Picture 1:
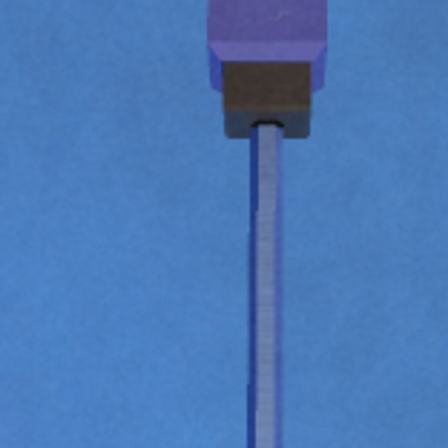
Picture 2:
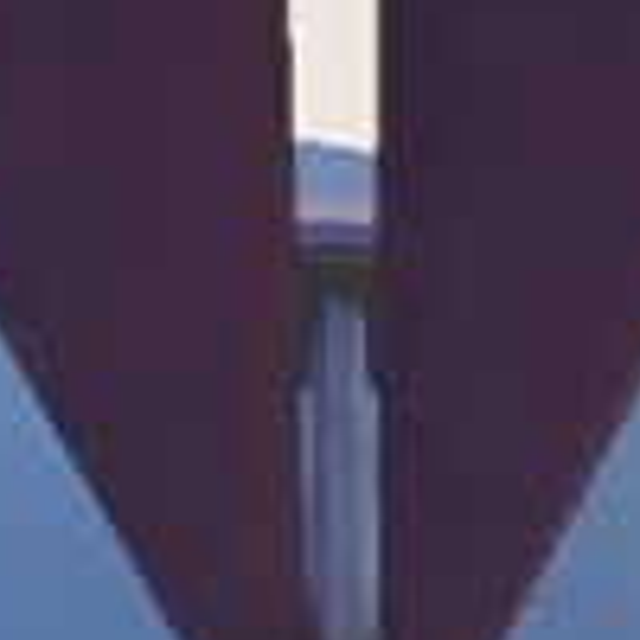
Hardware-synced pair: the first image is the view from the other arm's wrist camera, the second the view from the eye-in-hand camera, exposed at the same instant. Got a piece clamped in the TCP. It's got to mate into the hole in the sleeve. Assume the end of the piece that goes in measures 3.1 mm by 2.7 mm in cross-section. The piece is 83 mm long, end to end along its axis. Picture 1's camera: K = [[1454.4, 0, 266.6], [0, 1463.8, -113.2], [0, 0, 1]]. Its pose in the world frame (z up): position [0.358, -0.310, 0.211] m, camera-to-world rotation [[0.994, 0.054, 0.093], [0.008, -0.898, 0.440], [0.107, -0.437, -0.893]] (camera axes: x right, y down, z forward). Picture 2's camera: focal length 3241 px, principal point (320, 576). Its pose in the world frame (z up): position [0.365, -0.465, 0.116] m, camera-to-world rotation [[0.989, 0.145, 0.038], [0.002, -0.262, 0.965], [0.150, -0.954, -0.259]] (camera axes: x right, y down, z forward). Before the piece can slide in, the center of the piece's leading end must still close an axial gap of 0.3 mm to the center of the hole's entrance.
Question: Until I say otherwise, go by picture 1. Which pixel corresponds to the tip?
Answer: (266, 127)

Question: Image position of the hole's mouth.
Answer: (267, 125)

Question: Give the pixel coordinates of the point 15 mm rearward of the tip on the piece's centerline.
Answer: (265, 295)

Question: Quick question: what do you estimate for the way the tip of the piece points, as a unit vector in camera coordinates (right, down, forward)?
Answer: [0.00, -0.92, 0.39]

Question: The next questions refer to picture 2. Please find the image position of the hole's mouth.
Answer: (338, 317)

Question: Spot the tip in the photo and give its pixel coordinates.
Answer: (338, 316)

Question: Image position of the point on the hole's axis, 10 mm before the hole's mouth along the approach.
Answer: (341, 337)

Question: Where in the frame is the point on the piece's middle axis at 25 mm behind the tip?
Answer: (340, 431)

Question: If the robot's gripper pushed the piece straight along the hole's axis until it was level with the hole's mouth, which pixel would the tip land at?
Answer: (338, 316)

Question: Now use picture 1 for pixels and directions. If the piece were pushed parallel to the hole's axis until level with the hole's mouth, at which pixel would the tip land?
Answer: (266, 125)

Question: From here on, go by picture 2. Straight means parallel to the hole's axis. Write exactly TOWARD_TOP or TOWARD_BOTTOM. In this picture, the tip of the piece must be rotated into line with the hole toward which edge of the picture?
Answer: TOWARD_BOTTOM

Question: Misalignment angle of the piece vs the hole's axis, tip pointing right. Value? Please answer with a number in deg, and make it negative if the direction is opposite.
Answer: 1

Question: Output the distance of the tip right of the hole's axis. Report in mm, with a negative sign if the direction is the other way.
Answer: 0.0

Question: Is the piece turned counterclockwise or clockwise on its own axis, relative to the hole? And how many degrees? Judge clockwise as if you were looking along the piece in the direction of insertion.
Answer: Can't tell exactly from this view: probably between 24 degrees clockwise and 6 degrees counterclockwise. A closer look or another angle would help.
